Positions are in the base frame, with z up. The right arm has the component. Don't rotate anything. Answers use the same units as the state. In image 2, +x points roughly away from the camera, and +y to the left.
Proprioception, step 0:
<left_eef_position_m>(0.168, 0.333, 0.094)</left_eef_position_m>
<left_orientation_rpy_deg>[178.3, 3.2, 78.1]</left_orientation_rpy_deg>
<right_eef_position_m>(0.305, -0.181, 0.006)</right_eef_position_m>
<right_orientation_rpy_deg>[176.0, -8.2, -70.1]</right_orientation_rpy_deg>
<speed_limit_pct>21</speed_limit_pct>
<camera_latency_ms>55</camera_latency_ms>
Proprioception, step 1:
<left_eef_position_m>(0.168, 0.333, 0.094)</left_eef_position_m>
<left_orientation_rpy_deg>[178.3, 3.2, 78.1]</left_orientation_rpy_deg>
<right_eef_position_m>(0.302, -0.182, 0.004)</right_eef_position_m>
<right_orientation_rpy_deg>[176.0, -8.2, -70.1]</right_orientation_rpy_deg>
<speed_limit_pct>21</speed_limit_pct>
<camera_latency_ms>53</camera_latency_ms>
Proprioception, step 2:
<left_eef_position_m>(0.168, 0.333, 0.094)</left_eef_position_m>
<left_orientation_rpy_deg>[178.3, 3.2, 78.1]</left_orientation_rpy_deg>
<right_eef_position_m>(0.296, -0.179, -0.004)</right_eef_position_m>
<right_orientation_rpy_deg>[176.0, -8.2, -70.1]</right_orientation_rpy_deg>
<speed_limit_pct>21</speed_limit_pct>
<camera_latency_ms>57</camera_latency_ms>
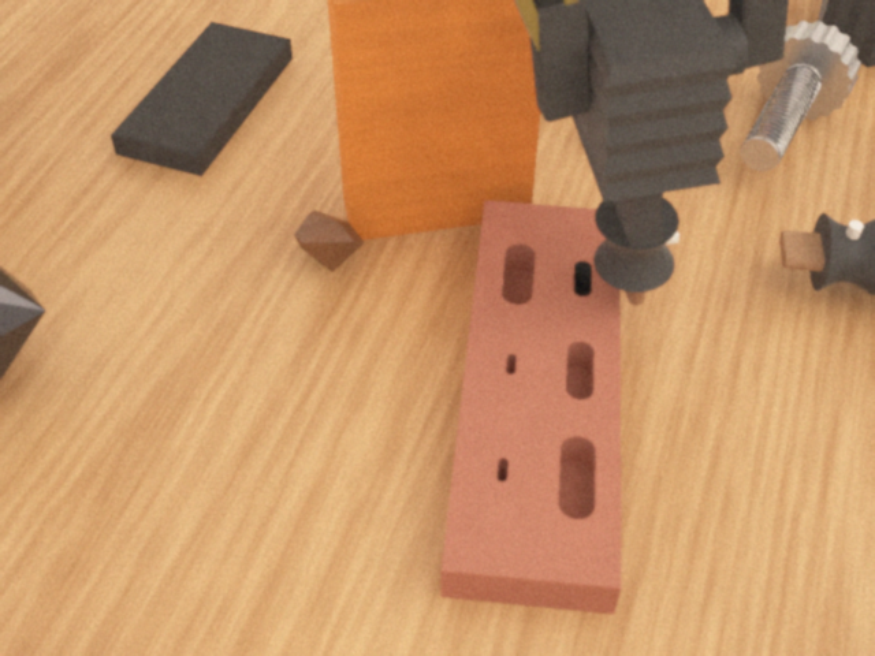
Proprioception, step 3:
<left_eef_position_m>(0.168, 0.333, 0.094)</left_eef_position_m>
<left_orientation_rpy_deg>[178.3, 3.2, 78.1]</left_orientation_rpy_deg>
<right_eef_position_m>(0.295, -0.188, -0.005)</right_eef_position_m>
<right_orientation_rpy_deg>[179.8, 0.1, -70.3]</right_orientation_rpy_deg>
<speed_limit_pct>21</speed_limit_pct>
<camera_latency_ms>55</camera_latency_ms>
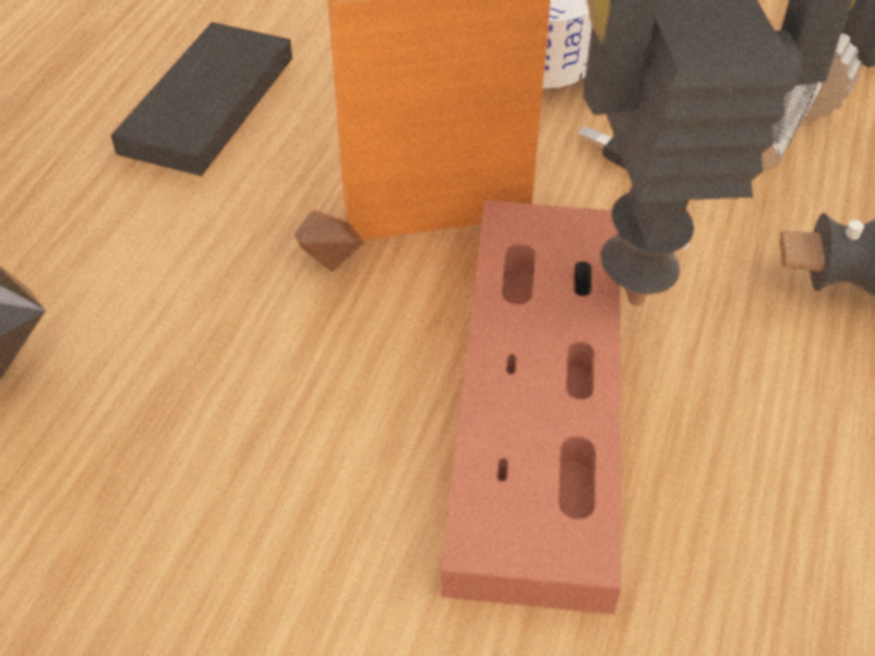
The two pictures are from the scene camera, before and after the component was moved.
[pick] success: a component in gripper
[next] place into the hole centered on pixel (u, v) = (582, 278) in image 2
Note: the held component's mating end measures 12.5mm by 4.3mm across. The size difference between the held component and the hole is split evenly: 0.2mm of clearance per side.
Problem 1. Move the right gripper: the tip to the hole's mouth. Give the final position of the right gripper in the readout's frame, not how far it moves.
(0.299, -0.176, -0.006)

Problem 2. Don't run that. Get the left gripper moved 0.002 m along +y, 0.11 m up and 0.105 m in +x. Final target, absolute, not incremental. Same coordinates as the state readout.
(0.273, 0.335, 0.204)
